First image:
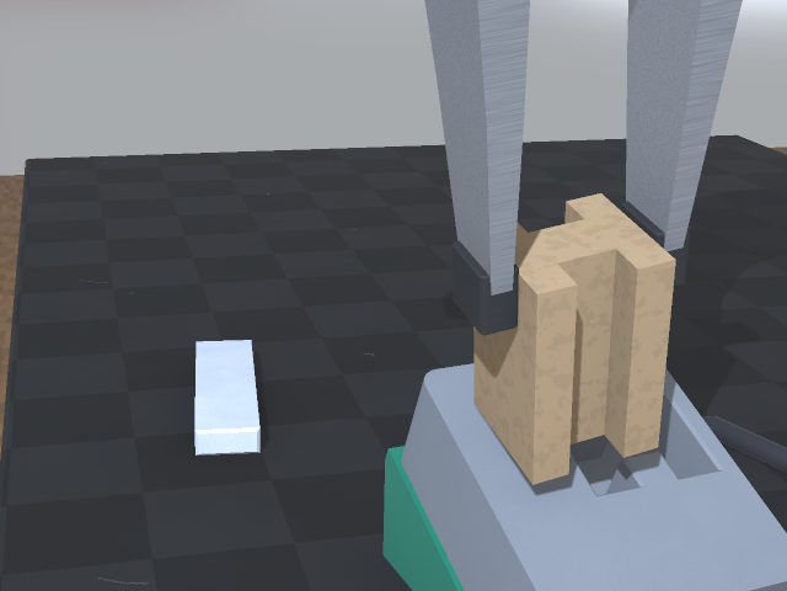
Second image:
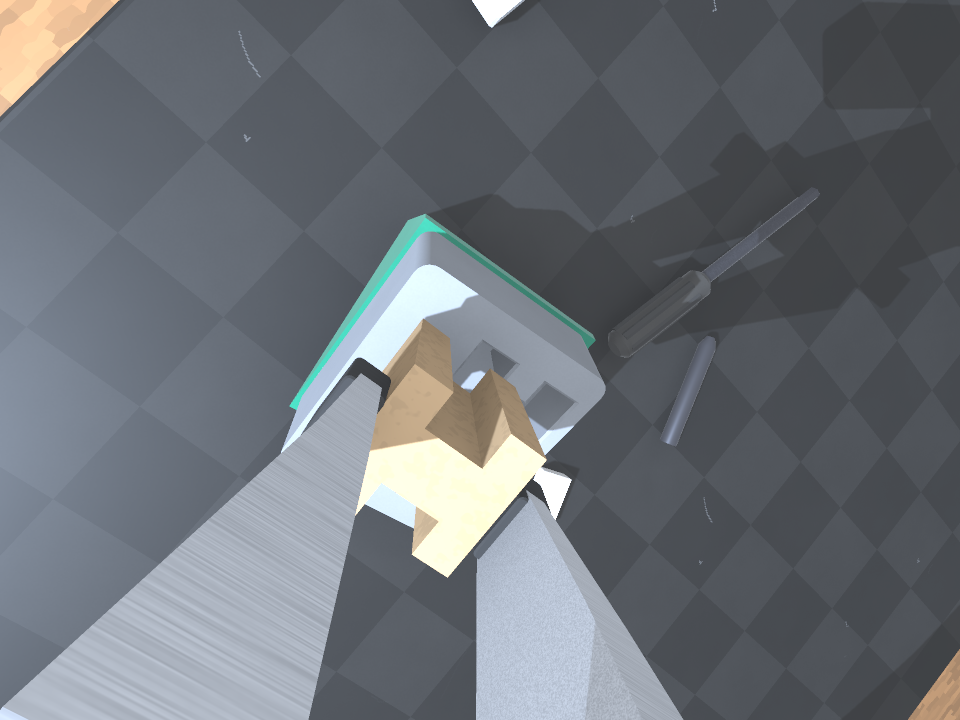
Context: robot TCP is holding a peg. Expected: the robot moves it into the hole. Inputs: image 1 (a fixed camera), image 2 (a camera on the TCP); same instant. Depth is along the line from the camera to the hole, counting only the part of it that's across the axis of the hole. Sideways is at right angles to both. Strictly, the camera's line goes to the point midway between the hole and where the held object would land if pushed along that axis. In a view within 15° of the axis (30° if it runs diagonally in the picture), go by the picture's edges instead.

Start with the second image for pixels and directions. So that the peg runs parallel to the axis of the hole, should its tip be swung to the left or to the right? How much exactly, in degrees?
1° right
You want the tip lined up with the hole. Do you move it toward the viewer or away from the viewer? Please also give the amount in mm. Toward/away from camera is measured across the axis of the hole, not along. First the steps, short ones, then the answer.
The second image: tip at (434, 398), hole at (493, 415)
The first image: tip at (563, 425), hole at (624, 427)
Let g be the gap along the axis, d the offset away from the second image's camera, and s the offset to the right in the second image
s ≈ -20.0 mm
In the second image it looks -8.9 mm out along the axis: 0.57 g + 0.82 d + 0.07 s = -8.9
In the first image it looks -6.7 mm out along the axis: 0.74 g - 0.03 d + 0.67 s = -6.7
Solving: g = 8.4 mm, d = -15.0 mm
Final answer: 15.0 mm away
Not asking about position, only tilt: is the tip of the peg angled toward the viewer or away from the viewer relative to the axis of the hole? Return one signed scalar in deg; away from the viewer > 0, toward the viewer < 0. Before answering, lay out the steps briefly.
Tip at (434, 398)
50 mm back along its center line: (432, 456)
If it were straight, that would be at (434, 500)
The difference has a component of 39.1 px toward the viewer
At about 3.02 px/mm, that's 39.1 / 3.02 = 12.9 mm
Its back end leans asin(12.9 / 50) = 15° that way, so its tip points away from the viewer
Final answer: 15
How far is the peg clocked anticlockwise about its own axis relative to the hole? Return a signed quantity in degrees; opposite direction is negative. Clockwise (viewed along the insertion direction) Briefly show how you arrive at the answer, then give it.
Across its tip, its midline runs from (387, 364) to (480, 430)
Matched to the hole, that would run from (386, 365) to (480, 429)
So it's rolled about 1° clockwise
Final answer: -1
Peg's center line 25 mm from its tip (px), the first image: (566, 354)
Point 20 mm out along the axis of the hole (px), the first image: (645, 380)
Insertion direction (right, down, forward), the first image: [-0.18, 0.74, 0.64]
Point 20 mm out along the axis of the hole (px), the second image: (498, 449)
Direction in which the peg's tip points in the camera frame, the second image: [-0.06, -0.24, 0.97]
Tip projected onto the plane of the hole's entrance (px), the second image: (434, 385)
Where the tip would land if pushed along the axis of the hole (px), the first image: (555, 444)
